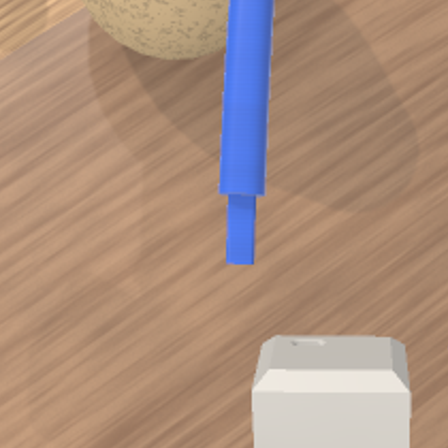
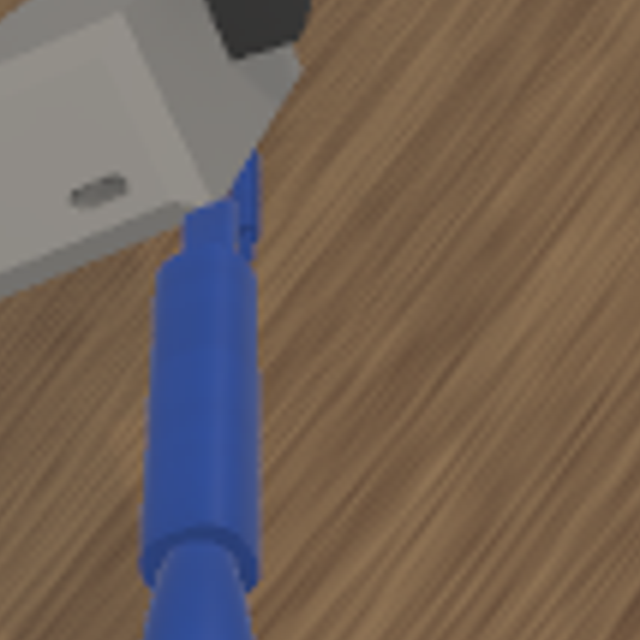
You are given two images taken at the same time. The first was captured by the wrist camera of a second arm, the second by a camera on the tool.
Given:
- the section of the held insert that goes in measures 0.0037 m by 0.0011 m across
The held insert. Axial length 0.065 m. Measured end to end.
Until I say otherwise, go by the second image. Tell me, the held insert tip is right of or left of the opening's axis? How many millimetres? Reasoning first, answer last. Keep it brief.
Tip at [209, 211], opening at [97, 194]
Gap along the axis ≈ 9.9 mm
Pushed straight in, it lands at [230, 176]
Its miss has a component of 133.5 px right
Scale that way ≈ 14.42 px/mm
Offset = 133.5 / 14.42 = 9.3 mm
Answer: 9.3 mm right
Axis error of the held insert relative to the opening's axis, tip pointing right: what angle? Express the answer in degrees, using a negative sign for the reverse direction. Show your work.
Tip at [209, 211]
30 mm back along its center line: [201, 482]
If it were straight, that would be at [128, 339]
The difference has a component of 63.0 px right
At about 17.95 px/mm, that's 63.0 / 17.95 = 3.5 mm
Its rear end leans asin(3.5 / 30) = 7° that way, so its tip points left
Answer: -7
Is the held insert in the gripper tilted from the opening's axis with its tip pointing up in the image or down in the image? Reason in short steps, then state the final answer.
Tip at [209, 211]
30 mm back along its center line: [201, 482]
If it were straight, that would be at [128, 339]
The difference has a component of 149.0 px down in the image
At about 16.93 px/mm, that's 149.0 / 16.93 = 8.8 mm
Its rear end leans asin(8.8 / 30) = 17° that way, so its tip points up in the image
Answer: Up
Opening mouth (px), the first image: [308, 342]
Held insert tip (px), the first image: [240, 264]
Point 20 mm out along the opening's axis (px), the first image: [307, 195]
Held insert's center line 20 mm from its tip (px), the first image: [245, 112]
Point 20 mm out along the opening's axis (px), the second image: [38, 267]
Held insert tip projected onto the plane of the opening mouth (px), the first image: [242, 334]
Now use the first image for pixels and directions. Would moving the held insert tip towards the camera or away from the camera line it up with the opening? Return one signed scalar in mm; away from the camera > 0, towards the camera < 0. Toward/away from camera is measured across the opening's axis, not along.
-3.3
